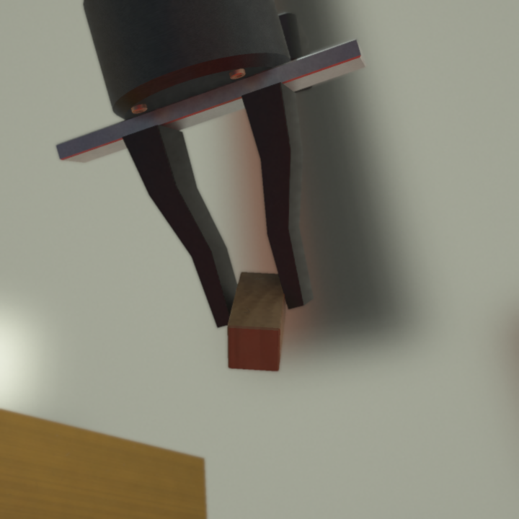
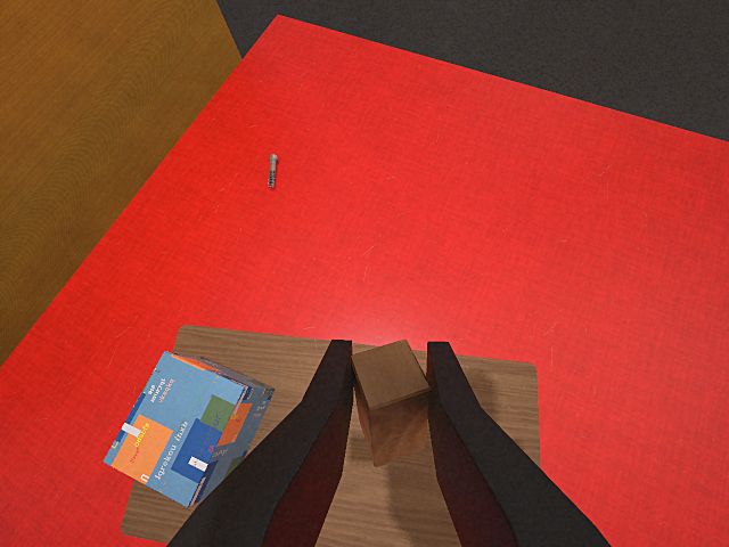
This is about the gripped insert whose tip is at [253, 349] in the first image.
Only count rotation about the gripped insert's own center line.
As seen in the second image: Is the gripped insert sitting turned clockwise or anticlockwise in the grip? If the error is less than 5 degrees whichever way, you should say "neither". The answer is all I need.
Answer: anticlockwise
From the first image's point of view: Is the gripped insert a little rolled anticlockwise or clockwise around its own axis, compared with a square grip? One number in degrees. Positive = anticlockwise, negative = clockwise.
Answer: -21
